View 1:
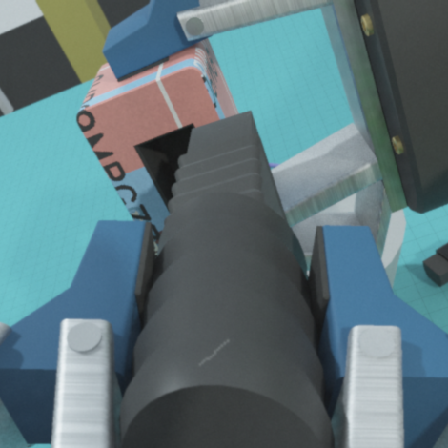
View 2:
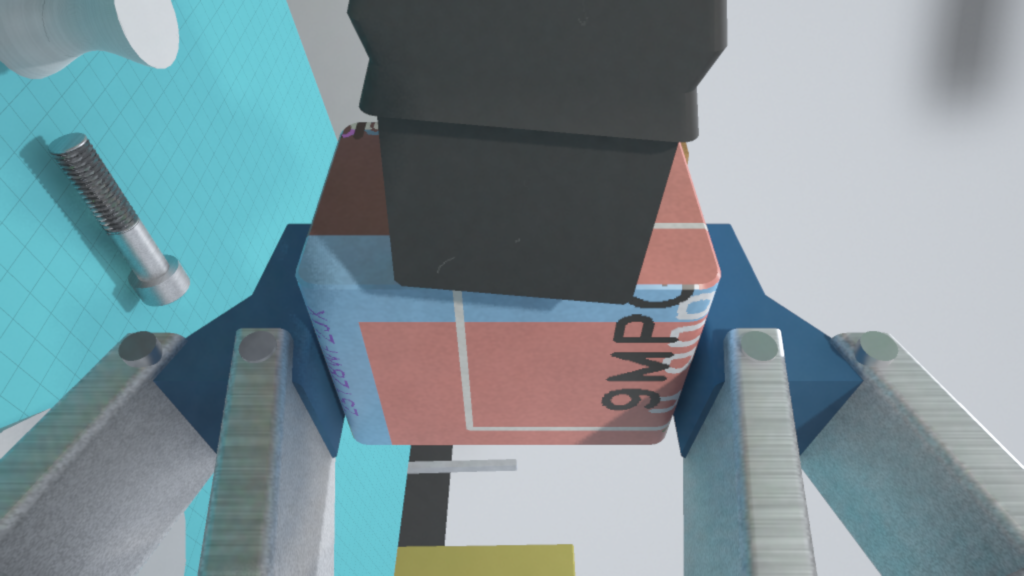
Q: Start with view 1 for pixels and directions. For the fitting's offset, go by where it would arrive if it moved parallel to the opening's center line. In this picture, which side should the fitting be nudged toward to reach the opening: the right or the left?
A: It should be nudged toward the left.

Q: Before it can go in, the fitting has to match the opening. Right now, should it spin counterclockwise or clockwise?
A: counterclockwise

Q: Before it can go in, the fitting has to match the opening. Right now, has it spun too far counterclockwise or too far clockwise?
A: clockwise

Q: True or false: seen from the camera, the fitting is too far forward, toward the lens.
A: True

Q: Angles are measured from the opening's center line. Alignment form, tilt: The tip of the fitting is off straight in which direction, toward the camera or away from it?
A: The tip is off straight by 3° away from the camera.

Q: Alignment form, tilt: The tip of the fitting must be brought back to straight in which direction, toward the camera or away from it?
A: The tip must be brought back 3° toward the camera.

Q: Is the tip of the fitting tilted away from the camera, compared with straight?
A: Yes

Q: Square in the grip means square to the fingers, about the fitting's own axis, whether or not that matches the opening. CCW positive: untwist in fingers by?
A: -19°

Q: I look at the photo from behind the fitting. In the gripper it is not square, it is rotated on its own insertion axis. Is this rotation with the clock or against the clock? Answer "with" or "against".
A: against

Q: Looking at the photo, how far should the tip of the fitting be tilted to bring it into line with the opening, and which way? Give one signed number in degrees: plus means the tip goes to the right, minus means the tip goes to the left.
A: -2°

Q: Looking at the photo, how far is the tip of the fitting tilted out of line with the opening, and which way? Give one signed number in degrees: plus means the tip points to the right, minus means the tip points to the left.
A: 2°

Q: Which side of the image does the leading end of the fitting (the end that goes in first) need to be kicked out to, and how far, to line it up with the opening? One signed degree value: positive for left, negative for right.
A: 2°
